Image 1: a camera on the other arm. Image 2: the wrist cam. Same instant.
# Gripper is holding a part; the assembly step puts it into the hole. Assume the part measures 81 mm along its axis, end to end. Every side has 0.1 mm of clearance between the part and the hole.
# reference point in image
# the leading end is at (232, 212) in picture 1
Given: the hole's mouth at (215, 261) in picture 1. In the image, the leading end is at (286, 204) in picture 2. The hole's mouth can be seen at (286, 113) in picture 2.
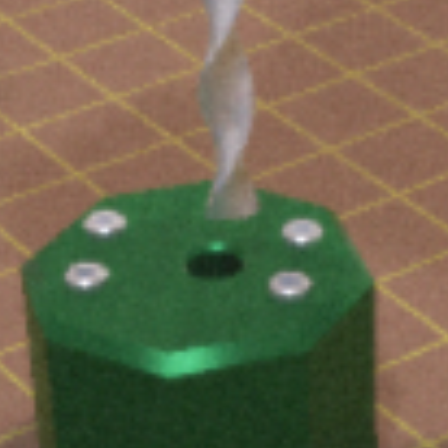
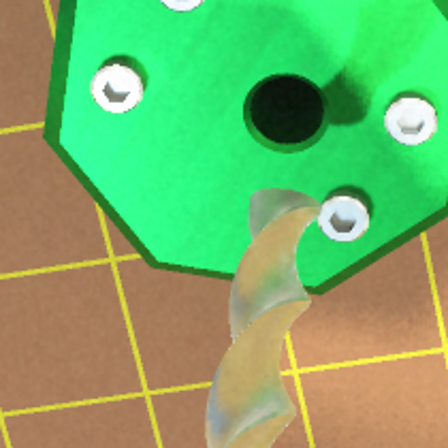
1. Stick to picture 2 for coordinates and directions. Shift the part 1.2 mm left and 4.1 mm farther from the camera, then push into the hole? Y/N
No. That move goes the wrong way. Move the part 1.2 mm left and 4.1 mm closer to the camera. Then push it straight in.
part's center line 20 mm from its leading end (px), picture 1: (222, 43)
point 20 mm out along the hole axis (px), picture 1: (206, 99)
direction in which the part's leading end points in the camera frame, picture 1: [0.01, 0.84, 0.54]
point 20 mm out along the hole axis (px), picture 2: (267, 222)
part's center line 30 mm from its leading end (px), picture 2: (252, 405)
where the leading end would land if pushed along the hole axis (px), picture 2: (293, 159)
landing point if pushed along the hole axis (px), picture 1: (235, 279)
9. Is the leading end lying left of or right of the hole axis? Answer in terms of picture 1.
right
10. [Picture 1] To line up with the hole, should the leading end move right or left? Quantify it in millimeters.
left, 2.1 mm
